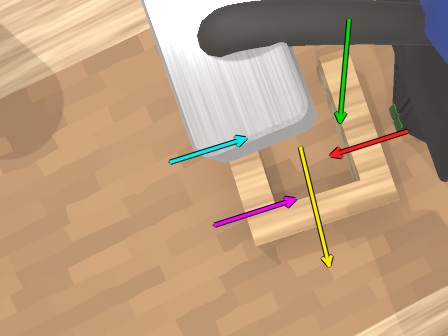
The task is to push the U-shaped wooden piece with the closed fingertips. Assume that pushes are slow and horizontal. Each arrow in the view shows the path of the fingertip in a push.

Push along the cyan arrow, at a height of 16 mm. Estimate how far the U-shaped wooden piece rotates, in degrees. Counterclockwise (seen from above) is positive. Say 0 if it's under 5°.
-6
